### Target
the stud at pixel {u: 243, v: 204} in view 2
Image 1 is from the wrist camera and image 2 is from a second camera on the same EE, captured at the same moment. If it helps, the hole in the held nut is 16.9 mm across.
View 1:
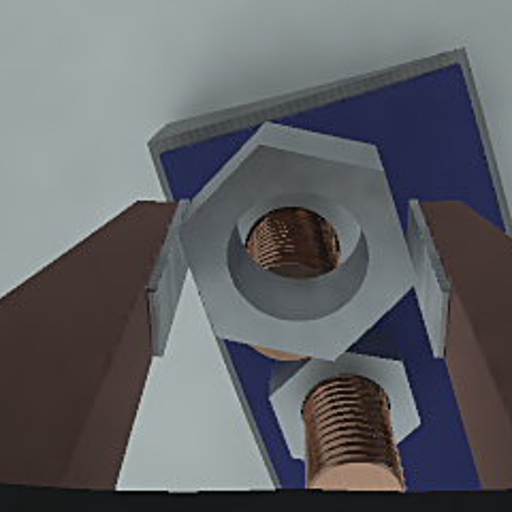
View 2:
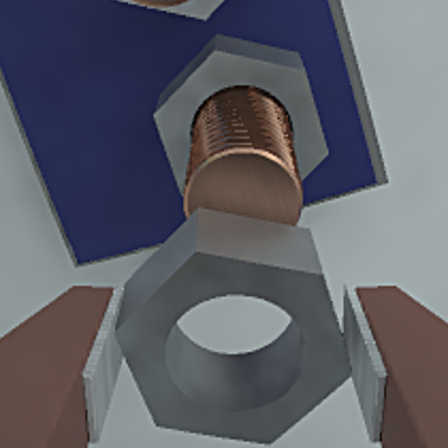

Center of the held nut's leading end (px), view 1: x=299, y=222
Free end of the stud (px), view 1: x=290, y=315
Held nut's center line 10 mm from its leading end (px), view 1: x=298, y=248
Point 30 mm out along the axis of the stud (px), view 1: x=288, y=424
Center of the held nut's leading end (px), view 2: x=233, y=302
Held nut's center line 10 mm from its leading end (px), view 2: x=235, y=340
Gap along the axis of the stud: 0.7 mm
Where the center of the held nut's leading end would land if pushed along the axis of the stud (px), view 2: x=233, y=299
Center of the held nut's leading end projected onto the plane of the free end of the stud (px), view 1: x=299, y=220

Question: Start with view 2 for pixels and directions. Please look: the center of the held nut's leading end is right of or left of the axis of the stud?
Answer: Left

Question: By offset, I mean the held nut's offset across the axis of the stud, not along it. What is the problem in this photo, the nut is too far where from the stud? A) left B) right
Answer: A

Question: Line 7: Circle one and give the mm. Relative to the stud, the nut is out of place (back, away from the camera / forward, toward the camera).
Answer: Back, away from the camera, 14.2 mm

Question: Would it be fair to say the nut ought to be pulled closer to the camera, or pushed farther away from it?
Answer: pulled

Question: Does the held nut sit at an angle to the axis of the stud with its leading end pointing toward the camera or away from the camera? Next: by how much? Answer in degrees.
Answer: Away, 2 degrees

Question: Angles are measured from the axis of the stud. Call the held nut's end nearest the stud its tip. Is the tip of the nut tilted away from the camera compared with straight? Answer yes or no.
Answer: yes

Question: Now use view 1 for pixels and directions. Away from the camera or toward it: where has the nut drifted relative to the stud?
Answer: Toward it

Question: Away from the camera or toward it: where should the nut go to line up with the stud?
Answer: Away from it

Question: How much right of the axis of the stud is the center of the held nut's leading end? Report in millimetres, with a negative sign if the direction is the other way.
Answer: 1.2

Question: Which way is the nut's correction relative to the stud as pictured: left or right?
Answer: Left
